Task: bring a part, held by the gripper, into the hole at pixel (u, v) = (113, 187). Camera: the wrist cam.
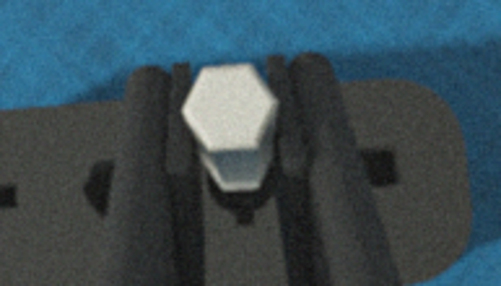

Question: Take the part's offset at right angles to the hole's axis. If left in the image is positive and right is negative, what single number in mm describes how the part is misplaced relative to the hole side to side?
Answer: -20.2 mm

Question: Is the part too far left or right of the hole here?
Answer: right

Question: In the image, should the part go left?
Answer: Yes

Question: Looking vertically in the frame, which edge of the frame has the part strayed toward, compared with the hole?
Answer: The top edge

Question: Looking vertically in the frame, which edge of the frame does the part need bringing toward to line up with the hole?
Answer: The bottom edge
